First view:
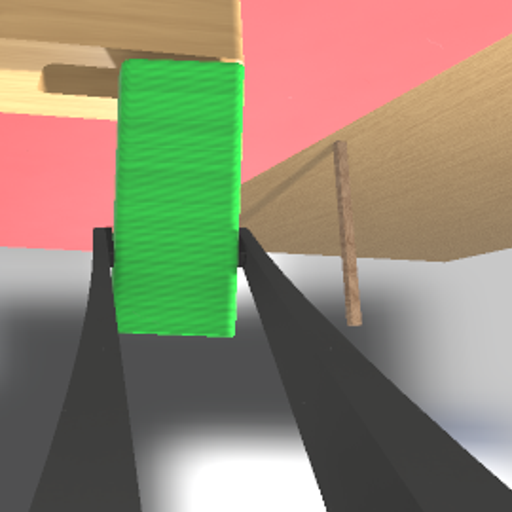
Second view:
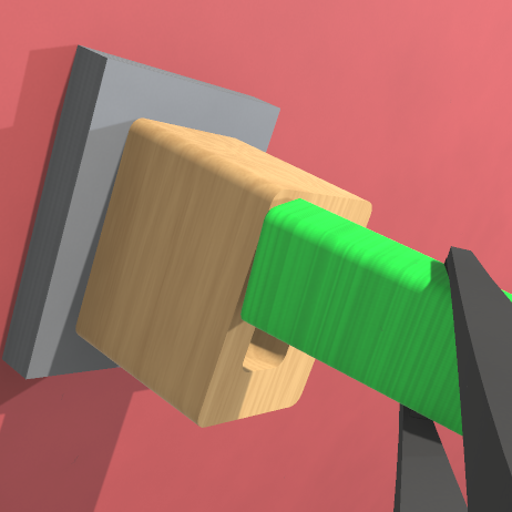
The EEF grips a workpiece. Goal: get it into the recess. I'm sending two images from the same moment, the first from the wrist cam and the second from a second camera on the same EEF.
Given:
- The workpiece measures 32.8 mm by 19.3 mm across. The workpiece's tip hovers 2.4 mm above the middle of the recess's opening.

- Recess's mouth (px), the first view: (95, 82)
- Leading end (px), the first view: (179, 70)
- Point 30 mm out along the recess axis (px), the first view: (96, 179)
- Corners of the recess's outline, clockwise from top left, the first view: (44, 62), (160, 72), (141, 100), (35, 92)
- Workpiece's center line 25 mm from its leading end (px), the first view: (176, 160)
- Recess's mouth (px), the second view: (279, 319)
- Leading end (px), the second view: (270, 259)
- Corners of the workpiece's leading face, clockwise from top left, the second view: (266, 209), (303, 197), (274, 302), (238, 321)
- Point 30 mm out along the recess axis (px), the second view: (359, 368)
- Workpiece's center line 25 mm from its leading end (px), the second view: (352, 299)
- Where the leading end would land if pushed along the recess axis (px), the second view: (264, 255)
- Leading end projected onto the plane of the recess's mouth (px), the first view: (179, 62)

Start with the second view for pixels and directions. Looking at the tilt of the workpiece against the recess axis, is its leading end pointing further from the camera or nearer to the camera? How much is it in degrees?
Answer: 11° nearer

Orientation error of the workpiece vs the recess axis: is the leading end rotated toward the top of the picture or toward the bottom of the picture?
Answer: Down

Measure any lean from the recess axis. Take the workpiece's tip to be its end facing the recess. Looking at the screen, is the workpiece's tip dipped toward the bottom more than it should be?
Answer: Yes

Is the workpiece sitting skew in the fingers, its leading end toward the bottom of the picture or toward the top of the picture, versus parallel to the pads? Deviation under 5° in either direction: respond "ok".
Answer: ok

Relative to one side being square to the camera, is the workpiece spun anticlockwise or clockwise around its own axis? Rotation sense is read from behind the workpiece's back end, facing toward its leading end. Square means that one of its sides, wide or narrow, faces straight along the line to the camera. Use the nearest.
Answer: Anticlockwise

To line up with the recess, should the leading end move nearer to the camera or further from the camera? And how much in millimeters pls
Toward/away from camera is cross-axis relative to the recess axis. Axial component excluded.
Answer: 22.7 mm further

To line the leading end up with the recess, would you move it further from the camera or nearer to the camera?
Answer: Further

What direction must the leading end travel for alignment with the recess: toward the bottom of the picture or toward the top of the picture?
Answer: Down

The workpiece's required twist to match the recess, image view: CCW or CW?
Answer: CW

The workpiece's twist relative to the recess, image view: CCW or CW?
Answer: CCW

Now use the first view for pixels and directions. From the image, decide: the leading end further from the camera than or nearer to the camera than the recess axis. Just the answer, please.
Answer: Nearer

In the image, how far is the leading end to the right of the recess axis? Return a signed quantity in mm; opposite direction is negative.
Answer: +23.9

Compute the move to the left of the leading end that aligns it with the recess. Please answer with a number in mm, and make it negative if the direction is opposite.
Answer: +23.9
